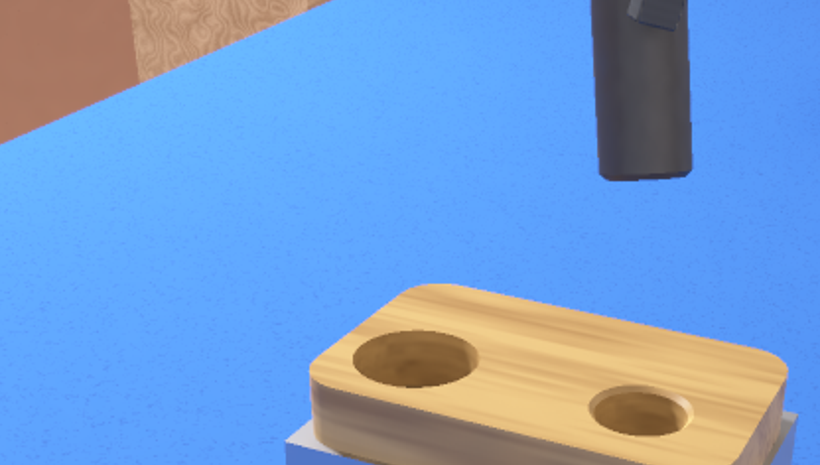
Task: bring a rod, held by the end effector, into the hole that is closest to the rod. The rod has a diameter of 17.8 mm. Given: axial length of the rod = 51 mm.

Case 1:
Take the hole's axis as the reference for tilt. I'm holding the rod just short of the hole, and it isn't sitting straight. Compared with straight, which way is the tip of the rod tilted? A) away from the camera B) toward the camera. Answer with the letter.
B

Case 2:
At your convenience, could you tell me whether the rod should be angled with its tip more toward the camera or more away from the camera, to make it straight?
Away

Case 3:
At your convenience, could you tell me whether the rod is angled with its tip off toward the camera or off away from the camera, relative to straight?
Toward

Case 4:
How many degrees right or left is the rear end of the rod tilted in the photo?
6° left.

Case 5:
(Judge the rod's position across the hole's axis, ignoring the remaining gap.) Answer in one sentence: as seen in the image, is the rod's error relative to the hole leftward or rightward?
Its error is leftward.

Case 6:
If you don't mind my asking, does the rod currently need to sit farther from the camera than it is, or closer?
closer

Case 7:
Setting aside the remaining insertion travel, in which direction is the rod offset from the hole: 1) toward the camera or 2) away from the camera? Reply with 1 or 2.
2
